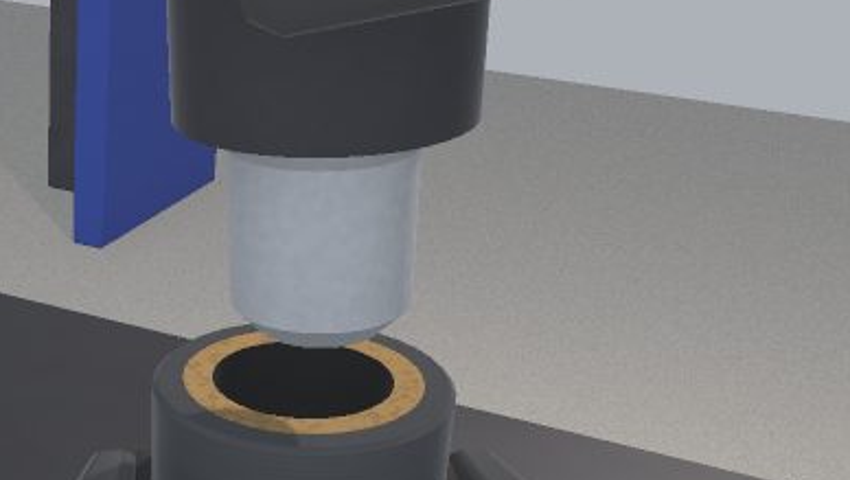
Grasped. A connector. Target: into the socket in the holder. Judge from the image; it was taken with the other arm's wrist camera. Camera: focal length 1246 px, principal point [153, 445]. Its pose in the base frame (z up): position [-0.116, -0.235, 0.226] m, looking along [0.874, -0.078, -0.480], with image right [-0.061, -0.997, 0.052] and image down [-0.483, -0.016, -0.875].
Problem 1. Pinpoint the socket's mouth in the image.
[302, 377]
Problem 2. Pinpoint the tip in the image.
[319, 321]
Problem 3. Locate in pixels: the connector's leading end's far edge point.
[320, 297]
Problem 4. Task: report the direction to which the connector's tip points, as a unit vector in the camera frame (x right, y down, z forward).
[0.05, 0.87, 0.48]
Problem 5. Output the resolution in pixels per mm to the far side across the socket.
6.1
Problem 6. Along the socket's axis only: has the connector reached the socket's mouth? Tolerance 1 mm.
no
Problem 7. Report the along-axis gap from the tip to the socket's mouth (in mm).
5 mm
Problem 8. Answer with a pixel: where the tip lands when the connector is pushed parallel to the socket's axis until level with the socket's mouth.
[315, 387]
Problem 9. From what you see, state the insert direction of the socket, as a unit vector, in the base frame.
[-0.01, -0.06, -1.00]
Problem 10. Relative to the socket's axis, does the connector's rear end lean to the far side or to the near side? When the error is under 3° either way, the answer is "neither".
neither
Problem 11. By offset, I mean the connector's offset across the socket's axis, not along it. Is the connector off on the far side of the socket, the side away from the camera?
No
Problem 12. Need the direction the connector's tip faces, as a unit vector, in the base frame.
[0.00, -0.10, -1.00]
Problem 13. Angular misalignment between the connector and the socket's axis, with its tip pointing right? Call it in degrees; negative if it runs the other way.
2.2
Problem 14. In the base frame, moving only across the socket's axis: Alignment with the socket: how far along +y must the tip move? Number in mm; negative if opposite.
1
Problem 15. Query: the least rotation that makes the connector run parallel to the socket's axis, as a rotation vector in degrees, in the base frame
[2, 0, 0]
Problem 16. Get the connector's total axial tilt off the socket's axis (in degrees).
2.3°
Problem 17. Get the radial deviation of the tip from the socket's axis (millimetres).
2 mm
